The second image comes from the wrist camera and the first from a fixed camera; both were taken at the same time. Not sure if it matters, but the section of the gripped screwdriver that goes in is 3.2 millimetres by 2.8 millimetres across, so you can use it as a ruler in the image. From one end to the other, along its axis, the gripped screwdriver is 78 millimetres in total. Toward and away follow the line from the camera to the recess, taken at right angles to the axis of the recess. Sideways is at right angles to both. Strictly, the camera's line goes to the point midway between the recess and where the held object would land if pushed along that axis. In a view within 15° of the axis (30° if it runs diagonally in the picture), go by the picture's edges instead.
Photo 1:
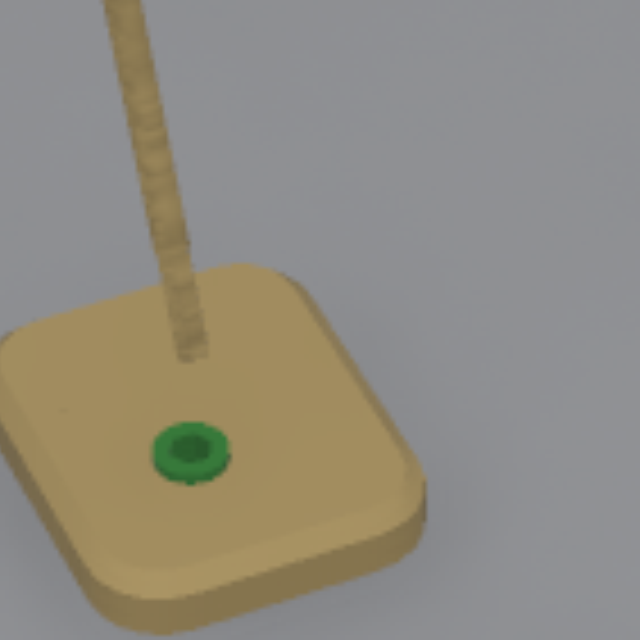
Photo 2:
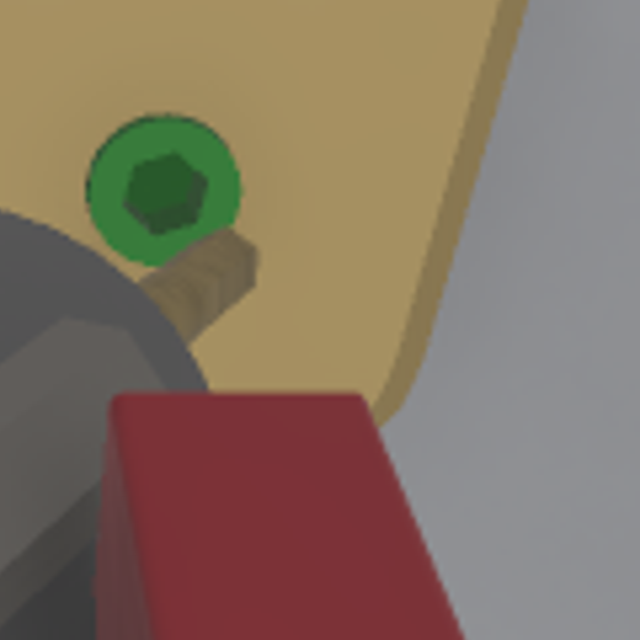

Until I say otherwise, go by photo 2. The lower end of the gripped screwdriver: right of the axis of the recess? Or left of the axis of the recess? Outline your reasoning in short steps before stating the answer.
Leading end at (225, 262), recess at (165, 194)
Gap along the axis ≈ 11.9 mm
Pushed straight in, it lands at (186, 190)
Its miss has a component of 20.3 px right
Scale that way ≈ 22.56 px/mm
Offset = 20.3 / 22.56 = 0.9 mm
Final answer: right
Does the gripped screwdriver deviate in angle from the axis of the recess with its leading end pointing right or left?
right
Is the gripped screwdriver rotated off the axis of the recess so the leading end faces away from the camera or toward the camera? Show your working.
Leading end at (225, 262)
30 mm back along its center line: (30, 421)
If it were straight, that would be at (356, 503)
The difference has a component of 199.9 px toward the camera
At about 27.64 px/mm, that's 199.9 / 27.64 = 7.2 mm
Its back end leans asin(7.2 / 30) = 14° that way, so its leading end points away from the camera
Final answer: away
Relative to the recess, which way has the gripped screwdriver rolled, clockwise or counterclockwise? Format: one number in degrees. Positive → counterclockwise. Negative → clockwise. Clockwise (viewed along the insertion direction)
12
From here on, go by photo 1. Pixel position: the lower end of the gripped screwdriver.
(193, 354)
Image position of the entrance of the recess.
(190, 448)
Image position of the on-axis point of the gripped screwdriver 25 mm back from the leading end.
(139, 85)
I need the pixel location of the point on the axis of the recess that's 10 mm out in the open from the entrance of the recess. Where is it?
(186, 365)
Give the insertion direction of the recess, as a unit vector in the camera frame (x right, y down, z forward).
[-0.04, 0.67, 0.74]
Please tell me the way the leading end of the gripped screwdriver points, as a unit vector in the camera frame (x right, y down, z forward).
[0.14, 0.87, 0.47]
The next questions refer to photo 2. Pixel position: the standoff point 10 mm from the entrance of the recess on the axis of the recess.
(196, 254)
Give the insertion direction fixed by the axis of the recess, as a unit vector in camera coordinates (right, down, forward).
[0.00, -0.29, 0.96]
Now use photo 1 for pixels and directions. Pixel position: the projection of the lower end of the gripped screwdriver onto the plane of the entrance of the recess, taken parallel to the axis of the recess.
(198, 453)
